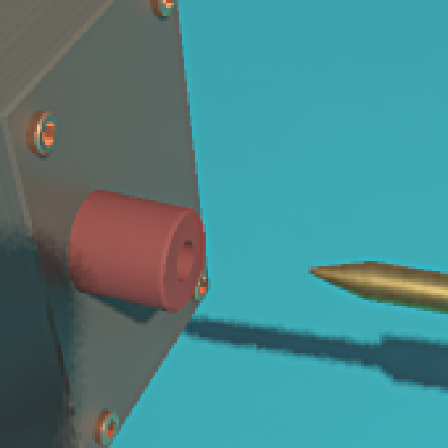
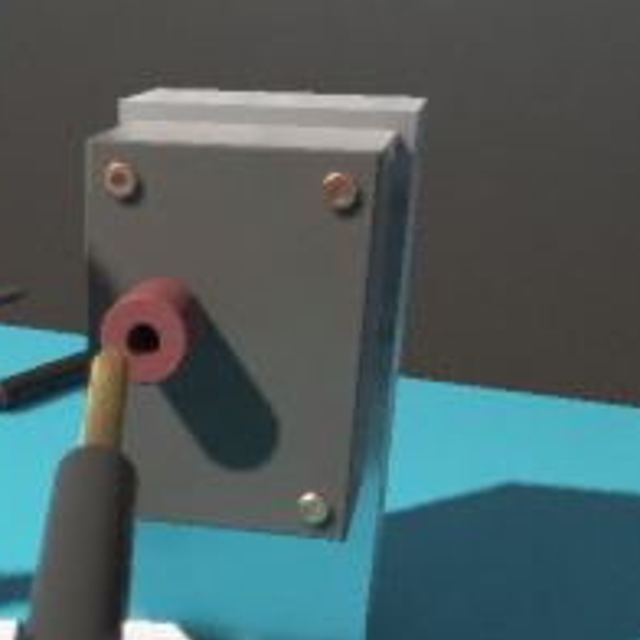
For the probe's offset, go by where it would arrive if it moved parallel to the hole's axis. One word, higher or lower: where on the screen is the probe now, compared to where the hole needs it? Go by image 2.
higher
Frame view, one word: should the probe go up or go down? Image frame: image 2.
down
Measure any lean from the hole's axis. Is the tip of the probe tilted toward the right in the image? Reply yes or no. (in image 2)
no
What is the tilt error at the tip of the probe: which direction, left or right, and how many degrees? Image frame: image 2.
Left, 11.7°
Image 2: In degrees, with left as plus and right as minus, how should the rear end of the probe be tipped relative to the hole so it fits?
+11.7°
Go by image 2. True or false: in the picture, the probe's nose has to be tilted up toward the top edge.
False
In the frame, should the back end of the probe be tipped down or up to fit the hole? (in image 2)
up
